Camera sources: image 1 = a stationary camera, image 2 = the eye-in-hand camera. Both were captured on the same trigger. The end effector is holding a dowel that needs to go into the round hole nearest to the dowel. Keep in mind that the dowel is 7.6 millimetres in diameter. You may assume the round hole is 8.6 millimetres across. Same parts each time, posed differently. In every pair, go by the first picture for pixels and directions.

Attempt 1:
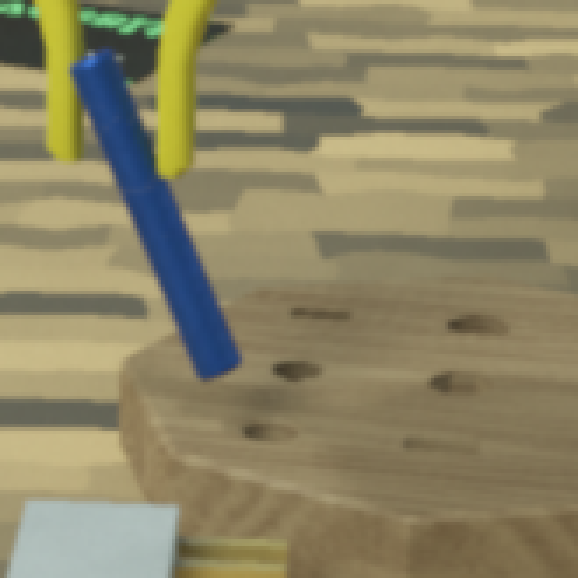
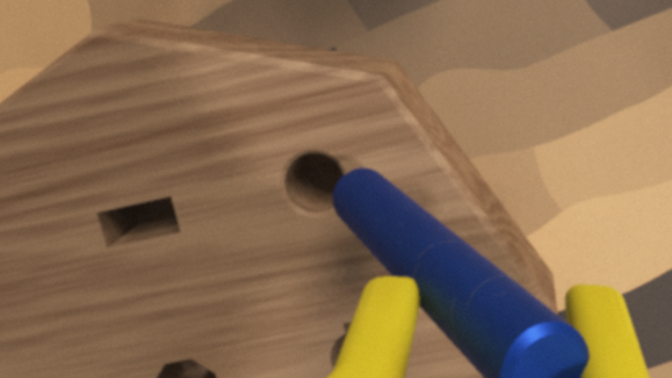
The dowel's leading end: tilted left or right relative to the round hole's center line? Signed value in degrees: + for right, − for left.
23

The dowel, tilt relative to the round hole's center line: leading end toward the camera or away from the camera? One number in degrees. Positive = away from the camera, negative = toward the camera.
-10
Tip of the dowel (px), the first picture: (221, 372)
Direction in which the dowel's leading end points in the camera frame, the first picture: [0.39, 0.91, 0.11]

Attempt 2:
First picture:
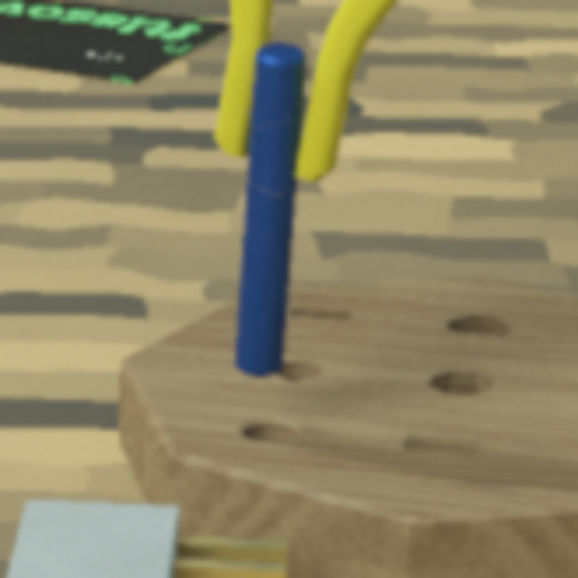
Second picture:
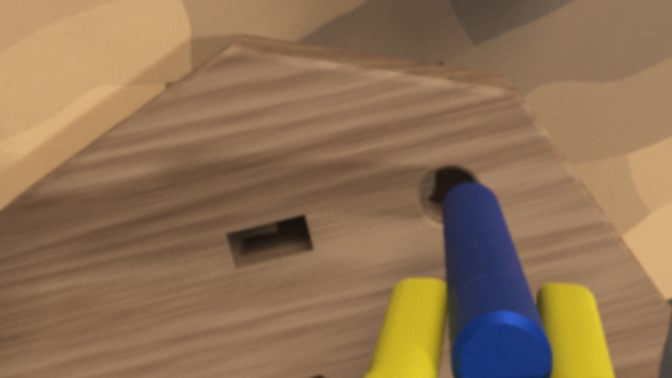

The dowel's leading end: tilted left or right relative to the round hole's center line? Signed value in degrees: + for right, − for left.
-3

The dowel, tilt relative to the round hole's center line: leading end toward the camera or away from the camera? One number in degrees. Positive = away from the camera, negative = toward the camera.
7
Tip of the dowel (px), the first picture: (258, 368)
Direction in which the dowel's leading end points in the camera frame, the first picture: [-0.02, 0.90, 0.44]

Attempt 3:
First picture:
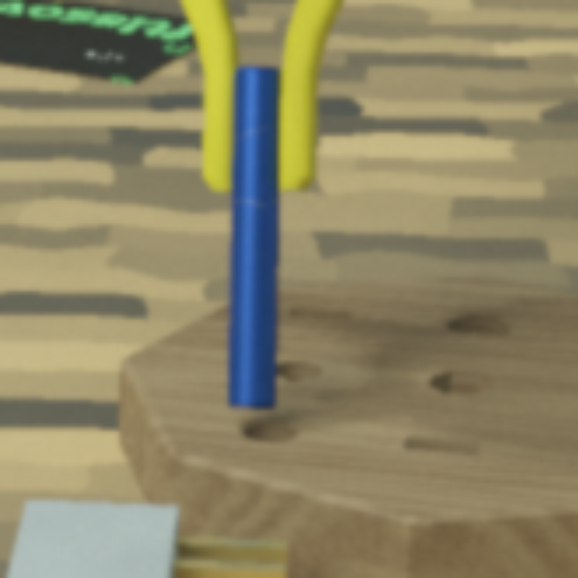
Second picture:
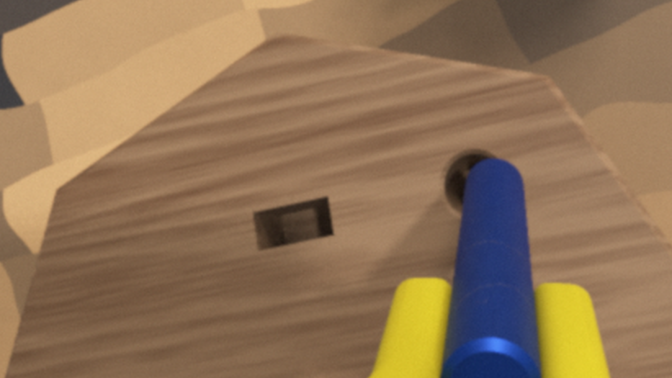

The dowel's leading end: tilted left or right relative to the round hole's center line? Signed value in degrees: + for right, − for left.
0

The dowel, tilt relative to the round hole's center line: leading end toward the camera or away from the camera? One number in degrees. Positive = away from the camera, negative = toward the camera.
-22
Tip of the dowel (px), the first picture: (251, 408)
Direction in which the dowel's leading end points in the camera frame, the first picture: [-0.03, 1.00, -0.05]

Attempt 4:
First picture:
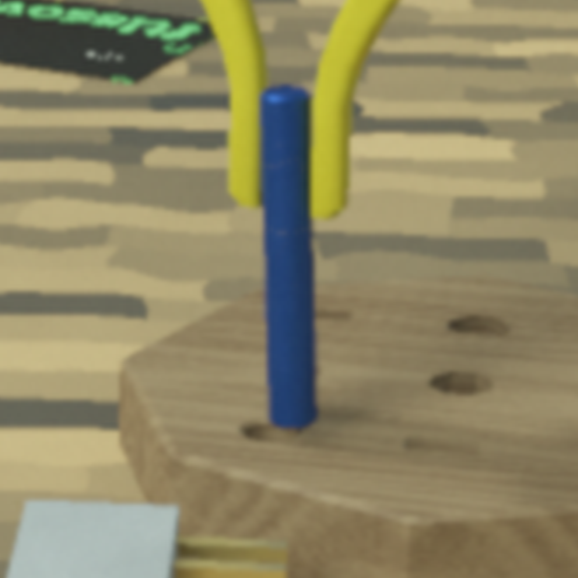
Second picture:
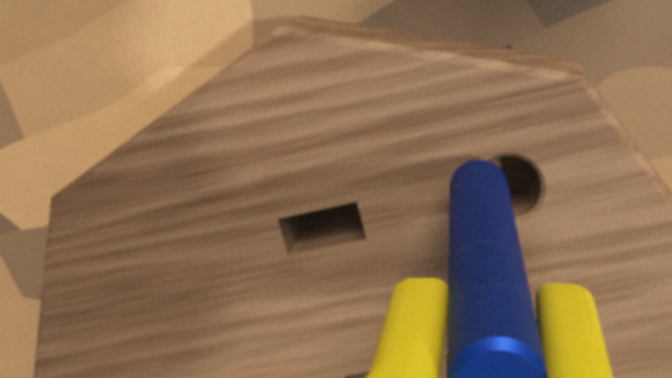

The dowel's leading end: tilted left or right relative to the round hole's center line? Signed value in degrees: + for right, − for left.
3

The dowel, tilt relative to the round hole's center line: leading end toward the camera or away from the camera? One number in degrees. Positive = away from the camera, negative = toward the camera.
-1
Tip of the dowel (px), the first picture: (293, 422)
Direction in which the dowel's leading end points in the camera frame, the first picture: [0.05, 0.95, 0.30]

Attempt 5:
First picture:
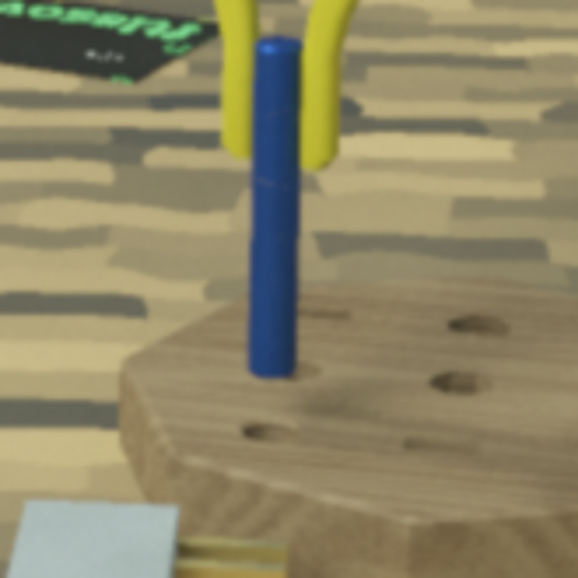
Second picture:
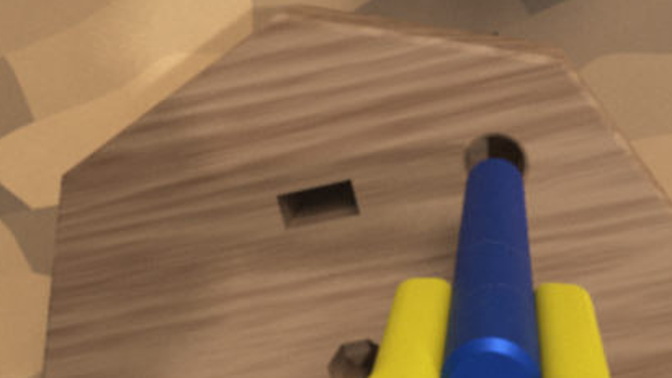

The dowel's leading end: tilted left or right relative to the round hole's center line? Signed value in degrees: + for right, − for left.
0

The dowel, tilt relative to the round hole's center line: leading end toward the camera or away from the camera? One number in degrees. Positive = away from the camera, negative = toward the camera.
0
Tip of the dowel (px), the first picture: (271, 373)
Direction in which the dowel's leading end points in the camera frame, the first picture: [0.01, 0.95, 0.32]
